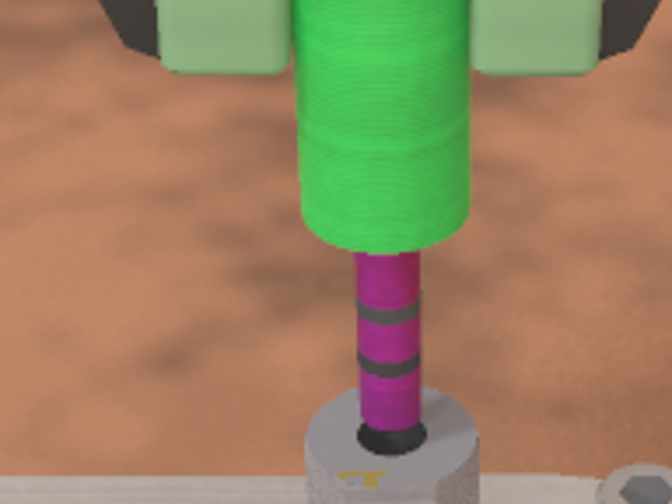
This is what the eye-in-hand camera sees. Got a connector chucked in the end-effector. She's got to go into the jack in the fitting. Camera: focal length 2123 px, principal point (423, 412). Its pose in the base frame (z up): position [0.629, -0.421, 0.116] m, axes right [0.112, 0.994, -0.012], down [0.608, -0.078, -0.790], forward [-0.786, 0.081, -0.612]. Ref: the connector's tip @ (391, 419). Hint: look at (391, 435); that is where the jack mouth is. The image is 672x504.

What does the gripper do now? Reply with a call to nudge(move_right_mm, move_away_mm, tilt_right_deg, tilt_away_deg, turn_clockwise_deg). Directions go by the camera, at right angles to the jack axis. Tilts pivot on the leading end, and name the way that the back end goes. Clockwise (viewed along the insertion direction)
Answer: nudge(0.0, -0.1, 0, 0, 0)
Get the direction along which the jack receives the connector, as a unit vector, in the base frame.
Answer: [0.00, 0.00, -1.00]
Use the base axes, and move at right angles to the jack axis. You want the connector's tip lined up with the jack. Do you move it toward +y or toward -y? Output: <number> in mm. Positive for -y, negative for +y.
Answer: 0.0
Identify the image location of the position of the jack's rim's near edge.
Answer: (392, 457)
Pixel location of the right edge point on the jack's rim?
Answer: (426, 434)
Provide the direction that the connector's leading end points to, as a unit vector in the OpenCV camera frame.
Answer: [0.01, 0.79, 0.61]
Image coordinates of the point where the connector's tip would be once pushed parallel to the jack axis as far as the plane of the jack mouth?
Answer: (391, 434)
